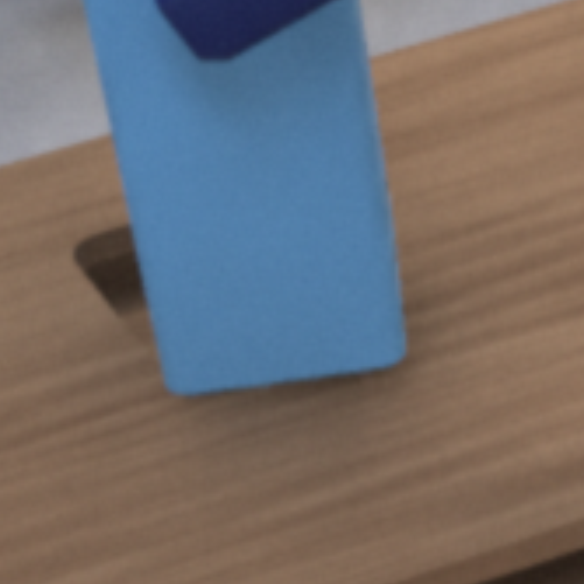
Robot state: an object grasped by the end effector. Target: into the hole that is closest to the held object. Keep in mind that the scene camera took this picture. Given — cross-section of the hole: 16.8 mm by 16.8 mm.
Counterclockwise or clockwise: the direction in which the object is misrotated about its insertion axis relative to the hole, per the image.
clockwise
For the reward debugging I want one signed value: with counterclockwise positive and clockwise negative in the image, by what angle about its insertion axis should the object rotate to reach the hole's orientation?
23°
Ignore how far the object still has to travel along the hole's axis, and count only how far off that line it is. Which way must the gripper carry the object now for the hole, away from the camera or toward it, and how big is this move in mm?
Away from the camera, 7 mm.
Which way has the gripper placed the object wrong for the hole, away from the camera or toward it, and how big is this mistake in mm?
Toward the camera, 7 mm.
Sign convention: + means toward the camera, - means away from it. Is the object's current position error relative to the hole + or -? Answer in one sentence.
The error is +.
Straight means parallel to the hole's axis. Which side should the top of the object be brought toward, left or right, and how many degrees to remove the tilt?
Right, 5°
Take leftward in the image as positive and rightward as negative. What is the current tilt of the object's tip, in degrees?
-5°
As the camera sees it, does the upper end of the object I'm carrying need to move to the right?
Yes
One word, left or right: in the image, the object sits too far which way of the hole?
right
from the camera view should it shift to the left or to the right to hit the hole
to the left
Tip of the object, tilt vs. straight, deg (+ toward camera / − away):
-3°
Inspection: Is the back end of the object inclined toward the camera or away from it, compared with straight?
The back end is inclined 3° toward the camera.
